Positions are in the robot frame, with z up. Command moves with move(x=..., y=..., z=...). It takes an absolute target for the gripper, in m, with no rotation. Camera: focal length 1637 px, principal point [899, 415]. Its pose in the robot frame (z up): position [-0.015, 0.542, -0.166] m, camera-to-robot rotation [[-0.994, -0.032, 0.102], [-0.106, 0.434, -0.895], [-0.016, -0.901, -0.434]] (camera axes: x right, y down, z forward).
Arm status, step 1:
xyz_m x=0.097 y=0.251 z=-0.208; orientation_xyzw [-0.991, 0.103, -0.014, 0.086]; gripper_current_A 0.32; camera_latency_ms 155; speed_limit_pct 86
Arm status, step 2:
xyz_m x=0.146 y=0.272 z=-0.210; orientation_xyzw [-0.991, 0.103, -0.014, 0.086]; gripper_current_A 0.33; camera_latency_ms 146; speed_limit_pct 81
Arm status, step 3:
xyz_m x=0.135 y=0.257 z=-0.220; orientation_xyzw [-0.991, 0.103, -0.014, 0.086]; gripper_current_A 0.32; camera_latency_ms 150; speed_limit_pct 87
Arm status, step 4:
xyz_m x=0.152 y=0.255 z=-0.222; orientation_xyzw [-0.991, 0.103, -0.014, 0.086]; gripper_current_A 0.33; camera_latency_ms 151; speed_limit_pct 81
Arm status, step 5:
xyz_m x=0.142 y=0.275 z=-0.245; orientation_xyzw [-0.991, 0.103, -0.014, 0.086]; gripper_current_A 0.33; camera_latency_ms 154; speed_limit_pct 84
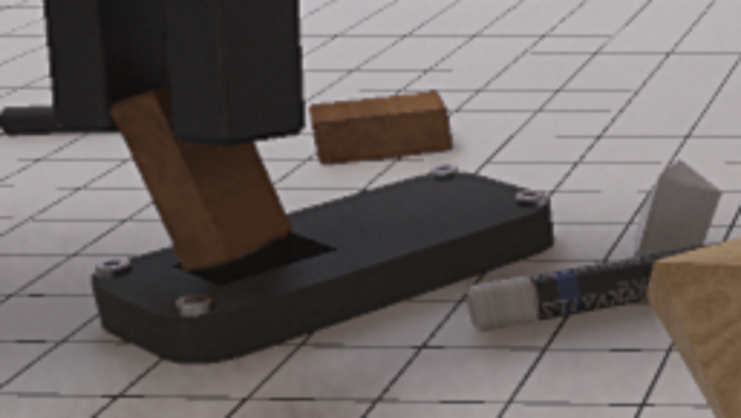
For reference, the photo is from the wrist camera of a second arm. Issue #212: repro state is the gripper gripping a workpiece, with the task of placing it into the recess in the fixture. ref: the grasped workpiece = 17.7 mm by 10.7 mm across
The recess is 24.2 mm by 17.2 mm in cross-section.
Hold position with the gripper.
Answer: move(x=0.142, y=0.275, z=-0.245)
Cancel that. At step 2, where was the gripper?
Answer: x=0.146 y=0.272 z=-0.210
